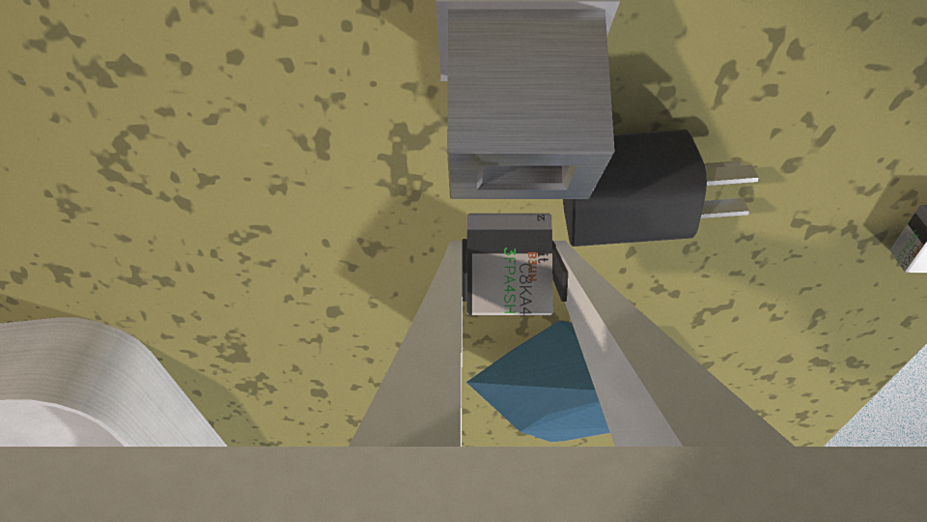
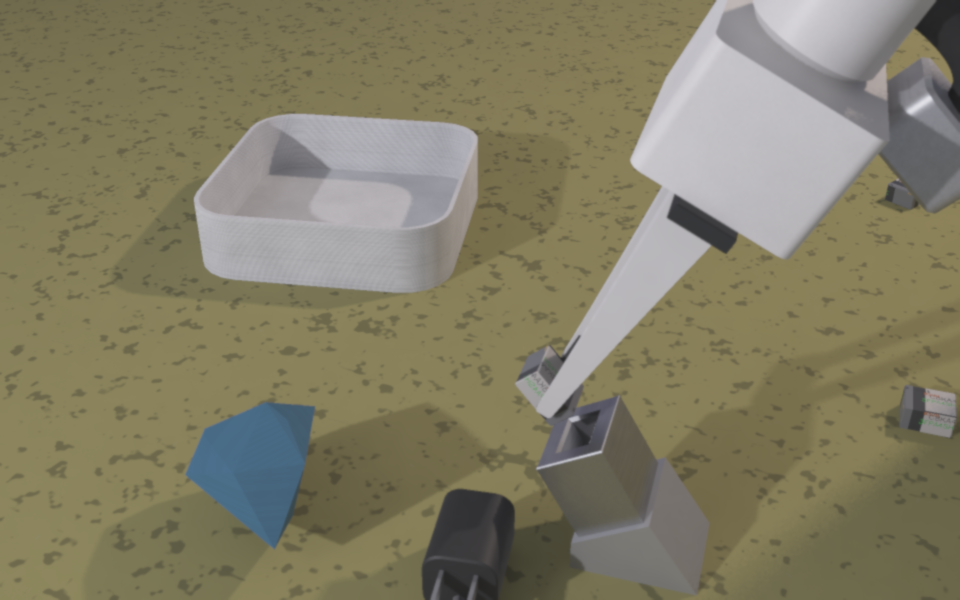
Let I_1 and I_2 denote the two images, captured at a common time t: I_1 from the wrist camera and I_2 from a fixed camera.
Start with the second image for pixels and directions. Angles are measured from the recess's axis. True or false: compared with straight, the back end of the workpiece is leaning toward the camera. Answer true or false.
false

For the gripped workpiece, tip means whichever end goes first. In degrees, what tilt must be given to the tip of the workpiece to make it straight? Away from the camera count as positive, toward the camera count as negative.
+5°

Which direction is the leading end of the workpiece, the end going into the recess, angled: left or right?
right

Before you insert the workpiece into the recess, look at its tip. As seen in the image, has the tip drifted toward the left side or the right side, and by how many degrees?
The right side, 8 degrees

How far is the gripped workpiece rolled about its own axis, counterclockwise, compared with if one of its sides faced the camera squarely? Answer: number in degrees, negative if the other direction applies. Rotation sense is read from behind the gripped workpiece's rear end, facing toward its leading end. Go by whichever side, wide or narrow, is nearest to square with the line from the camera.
-33

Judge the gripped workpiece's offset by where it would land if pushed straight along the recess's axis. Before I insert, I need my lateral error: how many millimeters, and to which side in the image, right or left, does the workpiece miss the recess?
1 mm, right

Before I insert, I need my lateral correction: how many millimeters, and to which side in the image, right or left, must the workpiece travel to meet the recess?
1 mm, left

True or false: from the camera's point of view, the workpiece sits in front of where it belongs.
False

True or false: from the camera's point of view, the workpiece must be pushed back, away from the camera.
False
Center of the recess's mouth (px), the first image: [524, 178]
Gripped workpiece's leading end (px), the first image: [507, 216]
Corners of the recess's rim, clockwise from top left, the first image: [483, 168], [570, 168], [562, 187], [482, 187]
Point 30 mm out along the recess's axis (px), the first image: [528, 305]
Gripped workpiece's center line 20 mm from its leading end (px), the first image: [508, 303]
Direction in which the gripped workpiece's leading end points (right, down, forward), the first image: [0.00, -1.00, 0.09]
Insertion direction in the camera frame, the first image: [0.00, -0.97, 0.26]
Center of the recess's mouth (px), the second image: [578, 431]
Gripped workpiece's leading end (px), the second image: [568, 406]
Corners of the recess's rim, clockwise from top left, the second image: [570, 419], [597, 412], [587, 443], [559, 450]
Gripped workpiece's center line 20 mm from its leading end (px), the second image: [536, 368]
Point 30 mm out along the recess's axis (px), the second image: [542, 369]
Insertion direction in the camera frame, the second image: [0.48, 0.81, 0.33]
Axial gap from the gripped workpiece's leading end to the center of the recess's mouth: 9 mm
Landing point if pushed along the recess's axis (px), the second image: [578, 425]
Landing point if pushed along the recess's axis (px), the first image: [507, 179]

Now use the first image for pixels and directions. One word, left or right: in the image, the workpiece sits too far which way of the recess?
left

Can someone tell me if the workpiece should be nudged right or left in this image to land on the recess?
It should be nudged right.

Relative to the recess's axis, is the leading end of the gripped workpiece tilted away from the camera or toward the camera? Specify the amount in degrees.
Toward, 10 degrees

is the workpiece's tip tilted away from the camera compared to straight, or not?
no

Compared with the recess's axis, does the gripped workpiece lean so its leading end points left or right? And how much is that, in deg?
Right, 1 degree

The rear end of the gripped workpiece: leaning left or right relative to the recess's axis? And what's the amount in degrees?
Left, 1 degree
